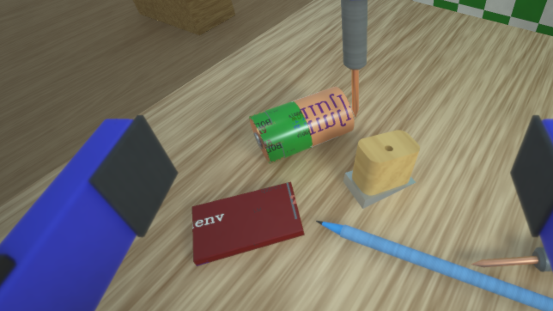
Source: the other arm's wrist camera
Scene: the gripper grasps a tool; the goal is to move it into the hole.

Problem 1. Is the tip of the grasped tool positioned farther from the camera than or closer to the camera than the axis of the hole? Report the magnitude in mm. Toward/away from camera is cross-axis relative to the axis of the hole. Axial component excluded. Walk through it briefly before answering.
Tip at (355, 116), hole at (388, 148)
Gap along the axis ≈ 1.3 mm
Pushed straight in, it lands at (355, 118)
Its miss has a component of 21.9 px farther from the camera
Scale that way ≈ 1.0 px/mm
Offset = 21.9 / 1.0 = 21.9 mm
=> 21.9 mm farther

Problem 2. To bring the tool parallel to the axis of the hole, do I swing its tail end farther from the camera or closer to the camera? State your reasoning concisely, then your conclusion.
Tip at (355, 116)
50 mm back along its center line: (354, 40)
If it were straight, that would be at (368, 39)
The difference has a component of 3.1 px closer to the camera
At about 0.8 px/mm, that's 3.1 / 0.8 = 3.9 mm
Its tail end leans asin(3.9 / 50) = 4° that way, so its tip points farther from the camera
=> Farther

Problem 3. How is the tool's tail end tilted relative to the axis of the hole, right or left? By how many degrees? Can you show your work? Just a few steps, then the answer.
Tip at (355, 116)
50 mm back along its center line: (354, 40)
If it were straight, that would be at (368, 39)
The difference has a component of 13.2 px left
At about 1.92 px/mm, that's 13.2 / 1.92 = 6.9 mm
Its tail end leans asin(6.9 / 50) = 8° that way, so its tip points right
=> 8° left

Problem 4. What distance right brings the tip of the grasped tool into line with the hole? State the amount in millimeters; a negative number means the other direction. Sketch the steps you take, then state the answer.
Tip at (355, 116), hole at (388, 148)
Gap along the axis ≈ 1.3 mm
Pushed straight in, it lands at (355, 118)
Its miss has a component of 39.0 px left
Scale that way ≈ 1.66 px/mm
Offset = 39.0 / 1.66 = 23.5 mm
=> 23.5
